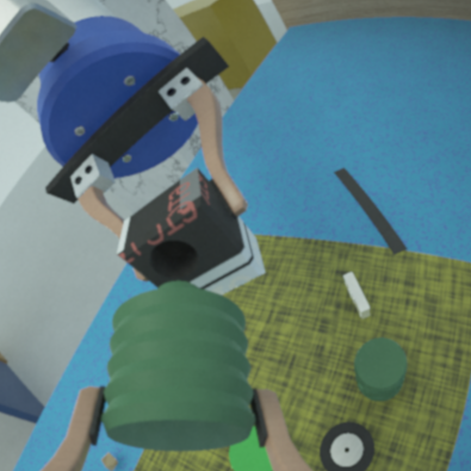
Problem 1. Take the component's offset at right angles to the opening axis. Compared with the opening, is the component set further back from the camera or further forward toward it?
Further back
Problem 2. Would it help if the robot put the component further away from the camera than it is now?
No
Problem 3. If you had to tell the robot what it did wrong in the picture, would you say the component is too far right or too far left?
I'd say it's too far right.
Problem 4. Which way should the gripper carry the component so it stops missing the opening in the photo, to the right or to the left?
It should carry it to the left.
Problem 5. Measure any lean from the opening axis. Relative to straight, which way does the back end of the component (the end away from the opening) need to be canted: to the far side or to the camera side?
Camera side
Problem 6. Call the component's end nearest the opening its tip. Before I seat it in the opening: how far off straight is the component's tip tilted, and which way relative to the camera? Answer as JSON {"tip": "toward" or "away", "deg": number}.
{"tip": "toward", "deg": 8}
